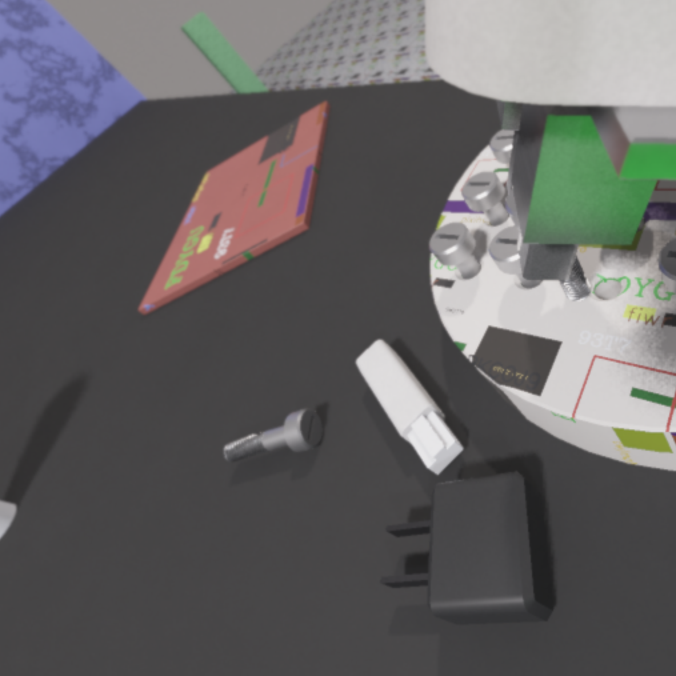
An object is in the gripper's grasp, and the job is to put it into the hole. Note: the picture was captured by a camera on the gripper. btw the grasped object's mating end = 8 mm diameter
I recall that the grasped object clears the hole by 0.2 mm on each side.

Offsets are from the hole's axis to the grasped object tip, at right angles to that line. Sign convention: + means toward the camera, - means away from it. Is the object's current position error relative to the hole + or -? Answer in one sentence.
The error is -.
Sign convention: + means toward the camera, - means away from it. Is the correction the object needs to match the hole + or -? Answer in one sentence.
The correction is +.
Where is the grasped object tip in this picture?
(578, 291)
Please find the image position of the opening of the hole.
(605, 284)
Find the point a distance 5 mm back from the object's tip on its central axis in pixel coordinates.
(573, 281)
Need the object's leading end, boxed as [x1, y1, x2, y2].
[566, 281, 591, 301]
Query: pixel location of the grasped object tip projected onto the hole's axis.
(605, 284)
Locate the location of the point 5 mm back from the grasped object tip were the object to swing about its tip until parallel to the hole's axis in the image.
(573, 281)
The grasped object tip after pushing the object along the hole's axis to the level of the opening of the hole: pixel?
(578, 292)
